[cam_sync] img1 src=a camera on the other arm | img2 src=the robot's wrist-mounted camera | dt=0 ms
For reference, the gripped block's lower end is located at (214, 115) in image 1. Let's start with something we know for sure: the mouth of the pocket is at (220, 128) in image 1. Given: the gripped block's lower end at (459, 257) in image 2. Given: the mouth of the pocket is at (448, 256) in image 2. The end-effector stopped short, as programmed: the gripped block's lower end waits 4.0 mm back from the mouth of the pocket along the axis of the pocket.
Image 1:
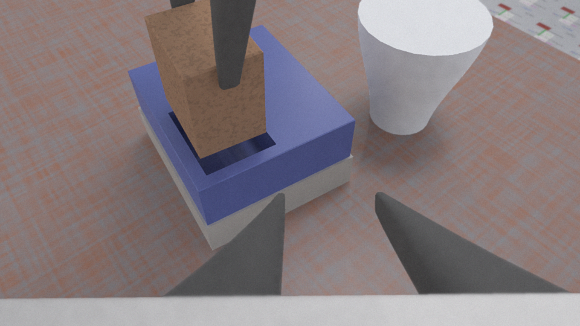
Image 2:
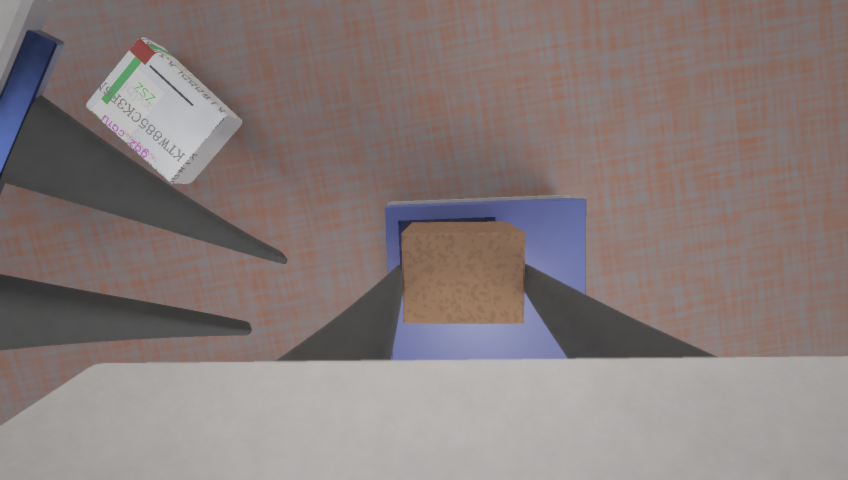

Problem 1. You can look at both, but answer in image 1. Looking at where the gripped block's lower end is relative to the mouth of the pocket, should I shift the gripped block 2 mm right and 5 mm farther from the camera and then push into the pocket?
Not yet. That move goes the wrong way. Shift the gripped block 2 mm right and 5 mm closer to the camera. Then push it straight in.
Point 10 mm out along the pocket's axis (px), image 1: (217, 113)
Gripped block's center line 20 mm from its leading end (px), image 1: (209, 84)
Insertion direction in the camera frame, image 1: [0.00, 0.63, 0.78]
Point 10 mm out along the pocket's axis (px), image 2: (448, 259)
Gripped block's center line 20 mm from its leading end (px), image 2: (460, 264)
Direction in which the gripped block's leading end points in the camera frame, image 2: [0.05, -0.13, 0.99]
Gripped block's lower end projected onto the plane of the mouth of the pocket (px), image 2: (458, 255)
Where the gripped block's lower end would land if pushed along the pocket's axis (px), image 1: (216, 121)
